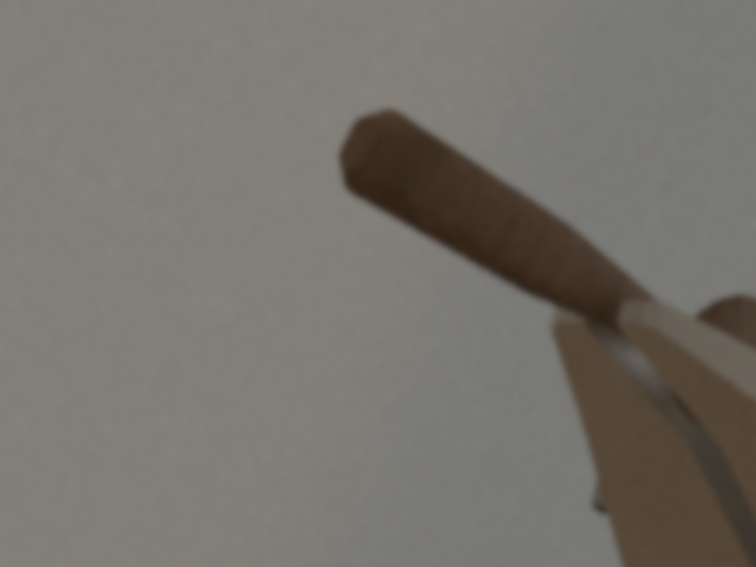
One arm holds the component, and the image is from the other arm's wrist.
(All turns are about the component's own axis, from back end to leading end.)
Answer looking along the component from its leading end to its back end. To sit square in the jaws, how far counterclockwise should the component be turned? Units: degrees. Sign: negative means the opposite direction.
21

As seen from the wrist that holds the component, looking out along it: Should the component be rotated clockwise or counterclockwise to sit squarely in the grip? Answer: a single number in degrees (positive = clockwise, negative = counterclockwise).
21

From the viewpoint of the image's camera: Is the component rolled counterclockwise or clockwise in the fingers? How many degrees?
Clockwise, 21 deg
